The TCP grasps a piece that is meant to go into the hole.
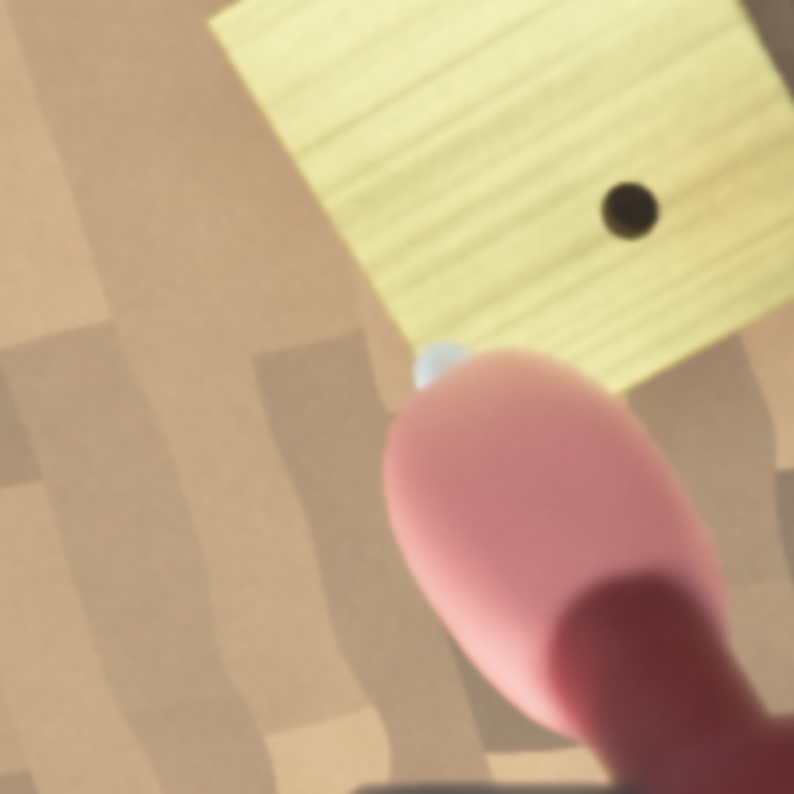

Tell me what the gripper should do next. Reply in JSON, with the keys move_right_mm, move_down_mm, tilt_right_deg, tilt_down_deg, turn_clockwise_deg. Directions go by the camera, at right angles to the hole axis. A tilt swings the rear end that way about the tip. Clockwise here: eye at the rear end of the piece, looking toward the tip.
{"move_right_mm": 7.2, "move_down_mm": -4.8, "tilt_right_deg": -20, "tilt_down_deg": -1, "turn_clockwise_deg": 0}
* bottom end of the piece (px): (446, 372)
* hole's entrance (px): (630, 211)
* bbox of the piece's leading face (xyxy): [413, 340, 478, 403]
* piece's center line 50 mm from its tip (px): (673, 718)
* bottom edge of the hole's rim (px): (630, 240)
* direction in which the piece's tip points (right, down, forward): [-0.31, -0.31, 0.90]
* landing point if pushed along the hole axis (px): (529, 279)
